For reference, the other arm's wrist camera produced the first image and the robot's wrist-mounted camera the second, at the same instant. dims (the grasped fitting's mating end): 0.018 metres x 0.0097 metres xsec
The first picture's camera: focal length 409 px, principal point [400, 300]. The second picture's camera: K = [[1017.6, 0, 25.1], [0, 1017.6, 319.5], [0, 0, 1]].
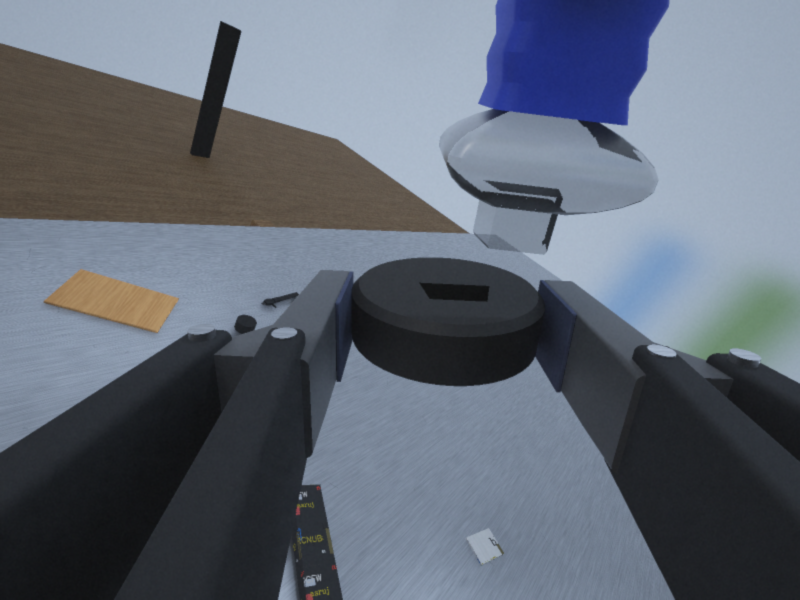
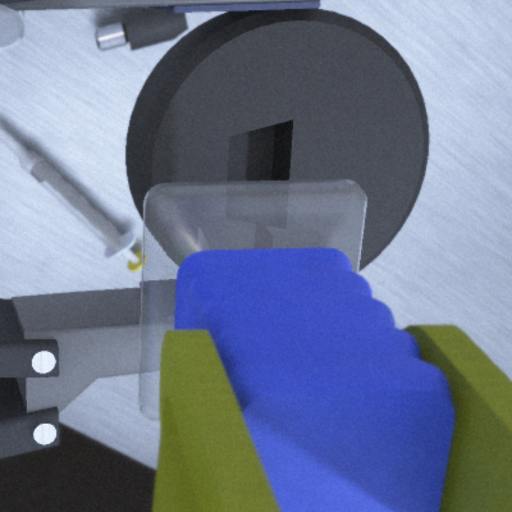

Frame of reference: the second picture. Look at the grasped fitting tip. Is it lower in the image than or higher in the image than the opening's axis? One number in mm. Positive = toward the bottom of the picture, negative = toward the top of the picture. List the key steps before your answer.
Leading end at [224, 260], opening at [258, 176]
Gap along the axis ≈ 17.3 mm
Pushed straight in, it lands at [199, 234]
Its miss has a component of 56.5 px toward the bottom of the picture
Scale that way ≈ 5.21 px/mm
Offset = 56.5 / 5.21 = 10.8 mm
=> +10.8
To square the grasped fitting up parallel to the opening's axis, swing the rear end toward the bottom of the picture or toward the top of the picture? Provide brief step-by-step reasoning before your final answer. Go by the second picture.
Leading end at [224, 260]
50 mm back along its center line: [295, 400]
If it were straight, that would be at [328, 374]
The difference has a component of 26.2 px toward the bottom of the picture
At about 7.19 px/mm, that's 26.2 / 7.19 = 3.6 mm
Its rear end leans asin(3.6 / 50) = 4° that way, so its leading end points toward the top of the picture
=> Up
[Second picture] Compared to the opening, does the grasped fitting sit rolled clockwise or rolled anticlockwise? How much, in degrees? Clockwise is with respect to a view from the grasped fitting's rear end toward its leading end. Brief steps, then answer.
Across its leading end, its midline runs from [197, 261] to [250, 260]
Matched to the opening, that would run from [197, 261] to [250, 260]
So it's rolled about 0°
=> 0°
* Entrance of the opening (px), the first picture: [456, 291]
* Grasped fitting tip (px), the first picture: [512, 244]
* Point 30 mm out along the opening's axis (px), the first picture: [467, 181]
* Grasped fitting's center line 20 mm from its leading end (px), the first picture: [534, 157]
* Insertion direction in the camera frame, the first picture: [-0.04, 0.92, 0.40]
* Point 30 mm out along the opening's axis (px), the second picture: [314, 216]
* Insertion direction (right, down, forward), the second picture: [-0.08, -0.34, 0.94]
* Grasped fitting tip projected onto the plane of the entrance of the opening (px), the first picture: [501, 309]
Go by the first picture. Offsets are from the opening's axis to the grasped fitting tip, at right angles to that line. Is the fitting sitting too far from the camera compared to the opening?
No
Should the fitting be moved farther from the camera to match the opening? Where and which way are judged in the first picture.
Yes
